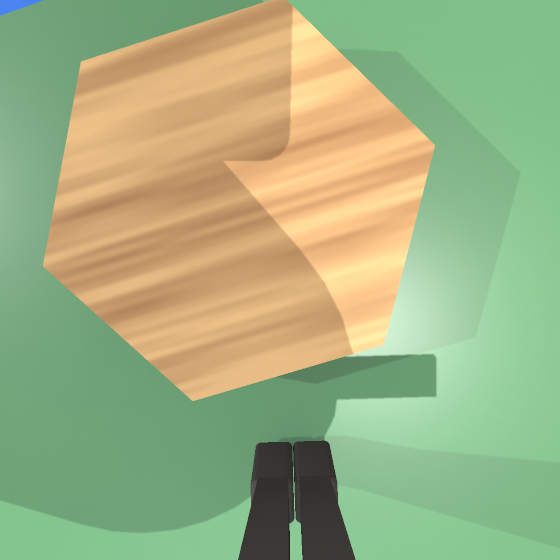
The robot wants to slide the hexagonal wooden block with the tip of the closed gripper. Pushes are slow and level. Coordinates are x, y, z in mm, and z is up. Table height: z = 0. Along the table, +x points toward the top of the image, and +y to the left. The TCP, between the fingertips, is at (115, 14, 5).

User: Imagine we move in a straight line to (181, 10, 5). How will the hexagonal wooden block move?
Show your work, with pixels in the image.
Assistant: The push goes from (293, 460) to (310, 186).
In the image, it goes mostly up.
The center of mass is at (241, 209).
The push's line passes right of the center of mass.
Pushing up, right of the center of mass, turns it counterclockwise.
Answer: It slides, and turns counterclockwise by about 20° (seen from above).
